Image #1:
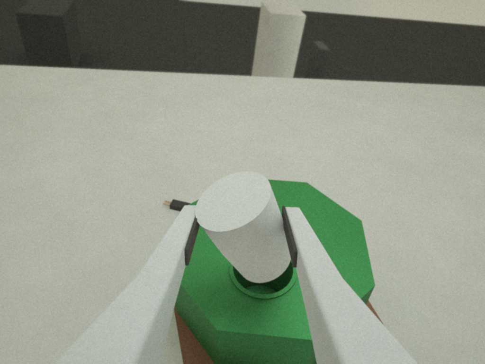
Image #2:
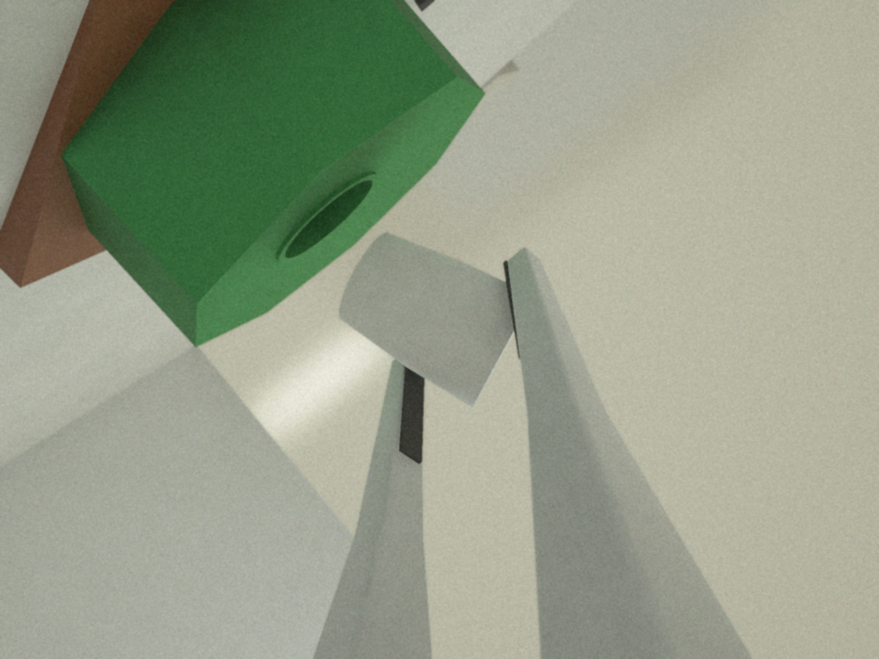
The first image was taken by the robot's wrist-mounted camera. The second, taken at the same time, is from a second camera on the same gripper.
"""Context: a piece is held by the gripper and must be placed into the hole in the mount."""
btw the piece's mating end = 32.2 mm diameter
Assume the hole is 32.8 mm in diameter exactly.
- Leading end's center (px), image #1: (264, 258)
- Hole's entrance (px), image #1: (263, 267)
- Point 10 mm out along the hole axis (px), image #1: (264, 256)
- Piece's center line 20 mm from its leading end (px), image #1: (250, 233)
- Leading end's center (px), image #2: (365, 276)
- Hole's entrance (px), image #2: (329, 219)
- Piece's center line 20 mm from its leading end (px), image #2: (428, 311)
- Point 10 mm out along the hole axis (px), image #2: (353, 246)
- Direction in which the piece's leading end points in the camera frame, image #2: [-0.87, -0.48, 0.11]
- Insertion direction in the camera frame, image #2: [-0.67, -0.75, -0.04]
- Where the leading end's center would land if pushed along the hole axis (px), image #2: (317, 223)
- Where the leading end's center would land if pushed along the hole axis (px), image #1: (262, 281)
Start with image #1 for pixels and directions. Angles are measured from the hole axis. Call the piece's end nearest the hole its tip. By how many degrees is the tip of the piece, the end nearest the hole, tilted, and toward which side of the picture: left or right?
21° to the right
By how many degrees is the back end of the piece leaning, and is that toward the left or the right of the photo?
21°, toward the left.
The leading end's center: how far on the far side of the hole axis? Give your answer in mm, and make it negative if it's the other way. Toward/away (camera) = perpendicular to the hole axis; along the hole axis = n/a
-8.5
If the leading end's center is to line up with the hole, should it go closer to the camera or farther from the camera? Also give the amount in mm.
8.5 mm farther
